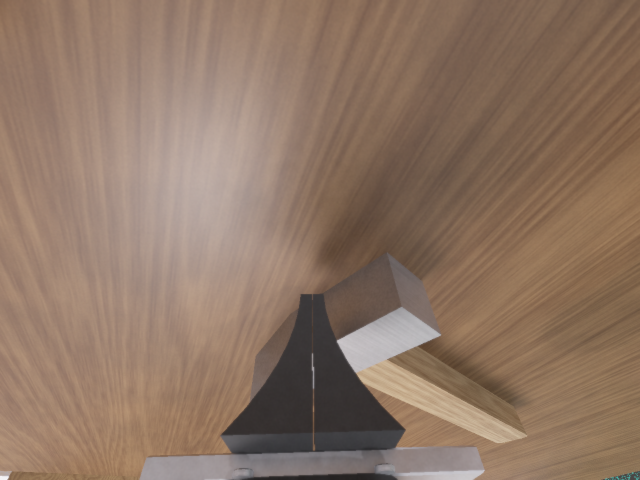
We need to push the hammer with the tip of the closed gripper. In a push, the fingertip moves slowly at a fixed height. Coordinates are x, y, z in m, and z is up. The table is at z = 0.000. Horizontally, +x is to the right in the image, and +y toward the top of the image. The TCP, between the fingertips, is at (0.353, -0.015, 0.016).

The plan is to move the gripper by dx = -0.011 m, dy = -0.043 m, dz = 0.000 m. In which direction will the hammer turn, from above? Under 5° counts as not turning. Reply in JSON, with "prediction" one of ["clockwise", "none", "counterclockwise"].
{"prediction": "counterclockwise"}
